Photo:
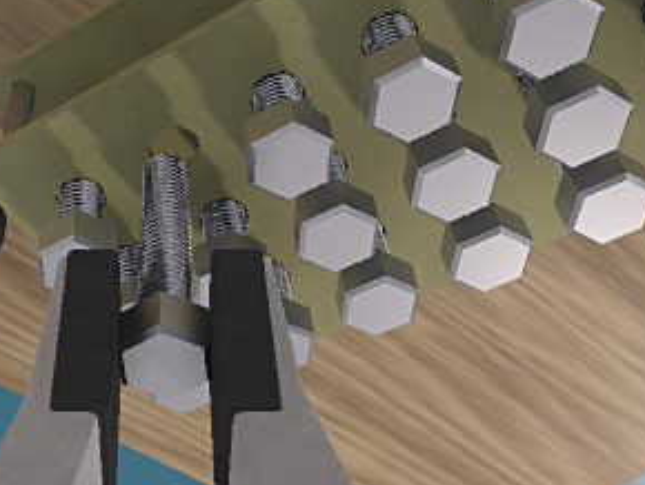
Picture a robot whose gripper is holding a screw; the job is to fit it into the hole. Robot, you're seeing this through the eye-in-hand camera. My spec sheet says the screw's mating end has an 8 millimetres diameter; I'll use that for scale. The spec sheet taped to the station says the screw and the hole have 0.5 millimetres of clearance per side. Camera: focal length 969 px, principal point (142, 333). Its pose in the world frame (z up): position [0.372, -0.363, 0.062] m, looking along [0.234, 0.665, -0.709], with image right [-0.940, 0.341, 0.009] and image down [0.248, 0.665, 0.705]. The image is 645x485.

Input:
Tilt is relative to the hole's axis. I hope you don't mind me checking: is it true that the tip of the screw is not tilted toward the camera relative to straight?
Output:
Yes

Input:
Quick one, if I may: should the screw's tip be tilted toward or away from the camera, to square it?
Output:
Toward

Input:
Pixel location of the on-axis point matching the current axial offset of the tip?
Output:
(175, 159)

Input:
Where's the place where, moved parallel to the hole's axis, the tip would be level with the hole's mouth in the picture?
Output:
(165, 162)

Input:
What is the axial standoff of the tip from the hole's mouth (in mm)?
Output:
3 mm

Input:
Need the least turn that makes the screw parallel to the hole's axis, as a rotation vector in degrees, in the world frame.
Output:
[-3, -1, 0]

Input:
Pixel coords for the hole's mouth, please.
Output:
(174, 149)

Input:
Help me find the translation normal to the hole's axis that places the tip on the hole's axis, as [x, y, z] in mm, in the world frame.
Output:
[-2.4, -2.0, 0.0]

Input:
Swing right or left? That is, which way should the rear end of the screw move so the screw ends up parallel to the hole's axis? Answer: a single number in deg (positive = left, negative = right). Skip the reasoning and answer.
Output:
-2

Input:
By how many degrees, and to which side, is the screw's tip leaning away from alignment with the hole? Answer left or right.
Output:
2 degrees, right

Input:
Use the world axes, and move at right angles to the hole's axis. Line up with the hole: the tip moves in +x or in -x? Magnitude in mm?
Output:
-x, 2 mm

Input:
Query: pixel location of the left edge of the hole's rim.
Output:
(148, 151)

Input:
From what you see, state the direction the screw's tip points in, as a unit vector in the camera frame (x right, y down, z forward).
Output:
[0.02, -0.67, 0.74]

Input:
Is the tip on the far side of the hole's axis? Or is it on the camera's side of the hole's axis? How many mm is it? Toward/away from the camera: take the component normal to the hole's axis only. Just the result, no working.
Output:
far side, 3 mm

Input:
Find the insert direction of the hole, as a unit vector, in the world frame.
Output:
[0.00, 0.00, -1.00]

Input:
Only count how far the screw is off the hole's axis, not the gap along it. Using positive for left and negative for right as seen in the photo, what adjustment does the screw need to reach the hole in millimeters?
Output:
-2 mm

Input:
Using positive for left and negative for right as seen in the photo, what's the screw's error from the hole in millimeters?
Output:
+2 mm
